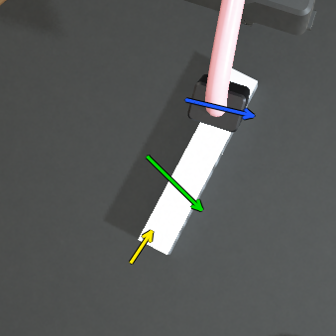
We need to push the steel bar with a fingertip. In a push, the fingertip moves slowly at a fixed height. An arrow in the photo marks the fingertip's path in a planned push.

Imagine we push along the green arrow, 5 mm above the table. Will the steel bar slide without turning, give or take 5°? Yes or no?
No
